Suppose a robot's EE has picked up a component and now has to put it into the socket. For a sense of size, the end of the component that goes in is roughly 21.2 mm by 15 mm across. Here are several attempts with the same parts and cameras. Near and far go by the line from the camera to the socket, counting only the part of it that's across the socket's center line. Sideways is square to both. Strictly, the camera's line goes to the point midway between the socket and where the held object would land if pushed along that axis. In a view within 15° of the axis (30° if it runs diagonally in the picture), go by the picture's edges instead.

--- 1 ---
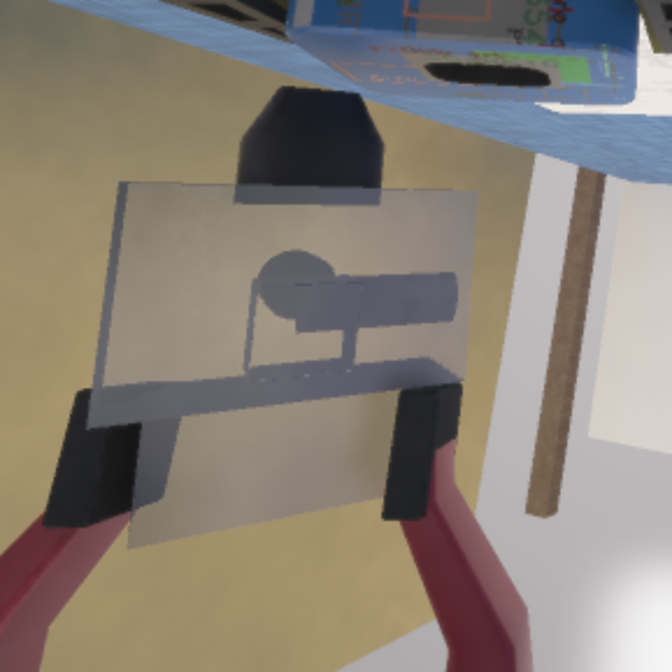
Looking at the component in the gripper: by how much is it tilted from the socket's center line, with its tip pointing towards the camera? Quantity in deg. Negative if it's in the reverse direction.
5

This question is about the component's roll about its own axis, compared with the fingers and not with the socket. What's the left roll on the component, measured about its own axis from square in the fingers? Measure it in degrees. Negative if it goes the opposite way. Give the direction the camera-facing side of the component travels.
-29

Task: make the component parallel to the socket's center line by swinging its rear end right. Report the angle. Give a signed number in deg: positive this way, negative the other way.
-2

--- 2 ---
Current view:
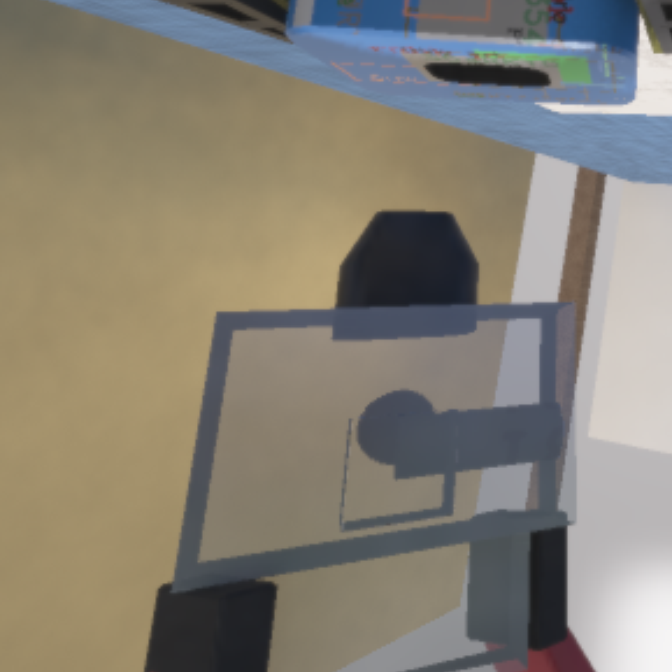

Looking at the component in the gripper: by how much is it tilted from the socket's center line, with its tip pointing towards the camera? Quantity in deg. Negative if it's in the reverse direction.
-10

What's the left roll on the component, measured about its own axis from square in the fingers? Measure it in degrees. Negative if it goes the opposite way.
27

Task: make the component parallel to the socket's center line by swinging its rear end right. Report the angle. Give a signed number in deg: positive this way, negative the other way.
-2
